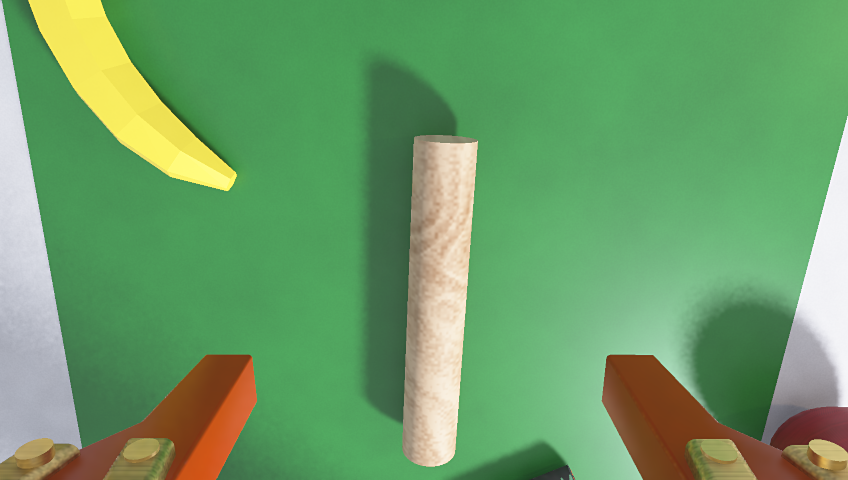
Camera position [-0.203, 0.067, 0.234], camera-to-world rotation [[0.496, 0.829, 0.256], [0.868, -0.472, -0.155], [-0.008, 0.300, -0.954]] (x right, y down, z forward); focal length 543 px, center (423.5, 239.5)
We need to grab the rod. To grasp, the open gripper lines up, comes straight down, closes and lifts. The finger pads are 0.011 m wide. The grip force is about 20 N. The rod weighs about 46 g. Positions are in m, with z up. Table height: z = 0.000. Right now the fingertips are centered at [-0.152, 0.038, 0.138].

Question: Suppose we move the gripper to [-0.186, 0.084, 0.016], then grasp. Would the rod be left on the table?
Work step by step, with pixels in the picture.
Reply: Open fingertips: [399, 87] and [581, 86]
Their height above the table: 0.016 m
Way in: clear.
Between the pads: nothing. They close 0.014 m to the side of it.
Answer: Yes.
